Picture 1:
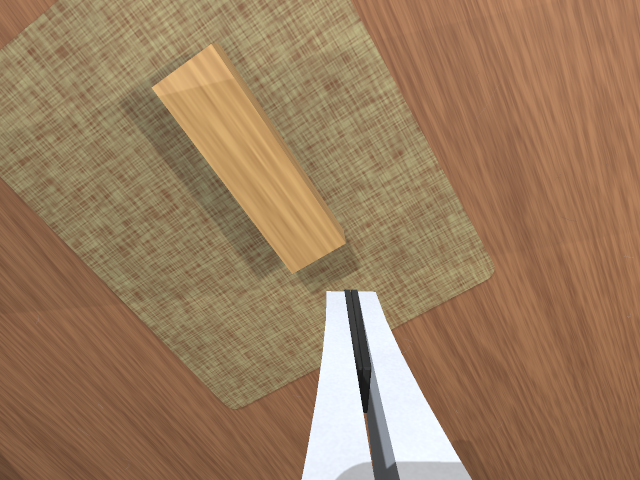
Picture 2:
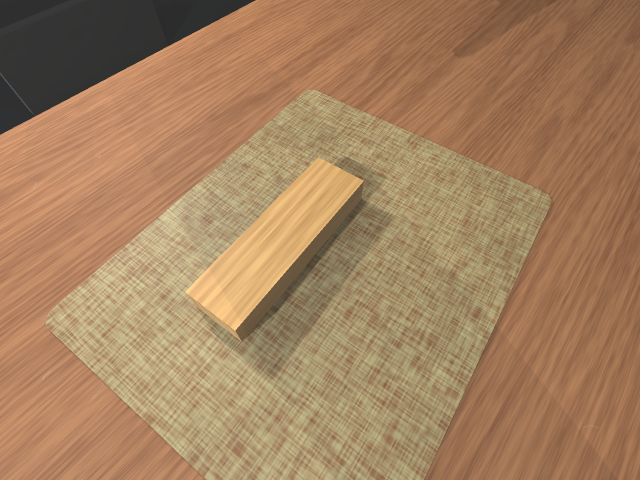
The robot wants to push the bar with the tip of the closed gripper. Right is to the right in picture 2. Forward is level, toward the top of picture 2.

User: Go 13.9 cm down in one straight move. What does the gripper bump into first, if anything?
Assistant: Nothing
